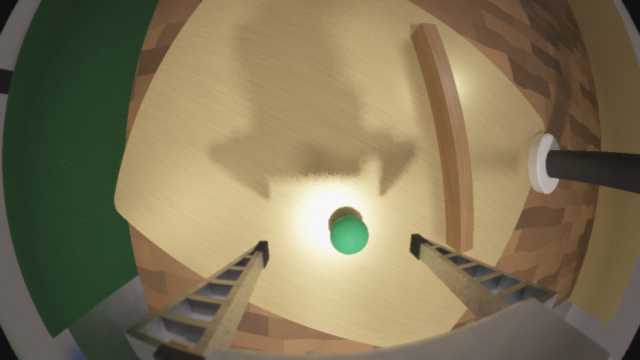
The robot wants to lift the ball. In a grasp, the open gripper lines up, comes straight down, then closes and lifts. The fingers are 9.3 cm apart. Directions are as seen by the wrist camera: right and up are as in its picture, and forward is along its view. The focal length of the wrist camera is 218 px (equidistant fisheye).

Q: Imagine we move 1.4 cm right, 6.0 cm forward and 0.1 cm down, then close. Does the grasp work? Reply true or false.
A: true

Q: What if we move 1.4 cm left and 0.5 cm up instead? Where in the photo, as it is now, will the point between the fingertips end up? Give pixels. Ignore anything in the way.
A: (320, 241)

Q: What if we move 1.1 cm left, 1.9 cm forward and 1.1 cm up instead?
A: (323, 226)

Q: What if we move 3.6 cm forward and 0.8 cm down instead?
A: (337, 244)

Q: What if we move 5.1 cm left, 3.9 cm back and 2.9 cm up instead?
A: (238, 211)
